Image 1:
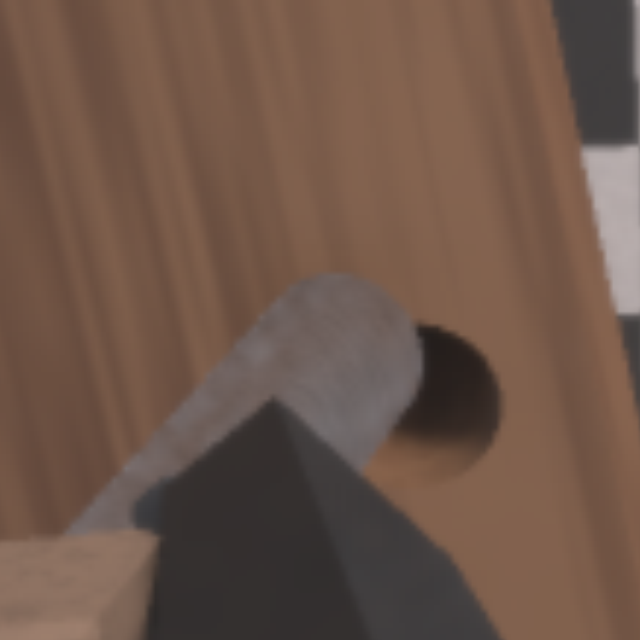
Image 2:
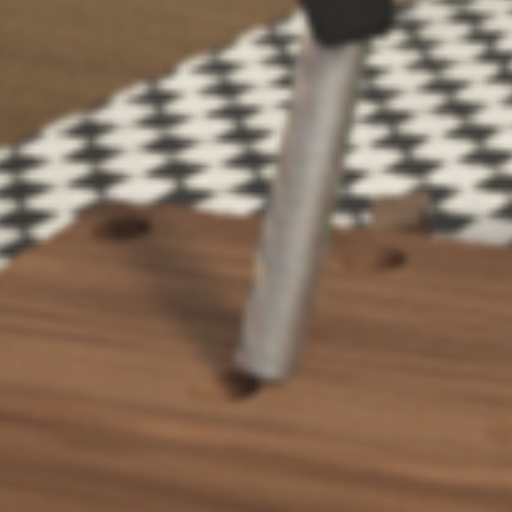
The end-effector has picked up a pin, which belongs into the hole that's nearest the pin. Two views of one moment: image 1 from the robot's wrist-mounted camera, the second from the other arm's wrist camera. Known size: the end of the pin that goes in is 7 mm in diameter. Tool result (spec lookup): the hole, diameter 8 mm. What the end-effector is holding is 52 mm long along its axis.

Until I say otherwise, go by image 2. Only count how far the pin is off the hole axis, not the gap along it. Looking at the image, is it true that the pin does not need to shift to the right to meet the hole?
Yes
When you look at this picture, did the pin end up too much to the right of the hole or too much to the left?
right
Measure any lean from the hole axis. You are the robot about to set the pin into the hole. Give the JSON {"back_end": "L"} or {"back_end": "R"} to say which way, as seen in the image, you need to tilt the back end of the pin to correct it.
{"back_end": "L"}
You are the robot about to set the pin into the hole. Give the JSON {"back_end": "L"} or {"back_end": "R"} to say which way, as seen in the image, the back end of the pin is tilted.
{"back_end": "R"}
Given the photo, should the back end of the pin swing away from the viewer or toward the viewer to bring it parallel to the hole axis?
toward
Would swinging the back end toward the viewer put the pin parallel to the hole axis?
yes
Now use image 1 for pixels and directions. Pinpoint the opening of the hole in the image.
(408, 406)
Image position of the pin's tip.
(348, 345)
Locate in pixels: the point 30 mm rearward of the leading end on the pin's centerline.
(142, 598)
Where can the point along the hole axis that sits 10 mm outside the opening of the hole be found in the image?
(423, 533)
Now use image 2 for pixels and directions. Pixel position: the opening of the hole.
(226, 387)
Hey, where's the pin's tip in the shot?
(265, 376)
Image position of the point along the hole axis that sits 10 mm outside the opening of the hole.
(212, 301)
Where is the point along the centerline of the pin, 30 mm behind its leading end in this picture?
(322, 107)
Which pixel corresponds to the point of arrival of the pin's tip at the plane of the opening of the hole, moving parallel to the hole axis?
(266, 384)
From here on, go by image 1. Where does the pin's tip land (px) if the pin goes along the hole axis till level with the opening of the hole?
(347, 334)
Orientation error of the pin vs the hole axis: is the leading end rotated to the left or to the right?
right
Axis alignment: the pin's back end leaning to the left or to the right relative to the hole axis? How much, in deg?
left, 15 deg
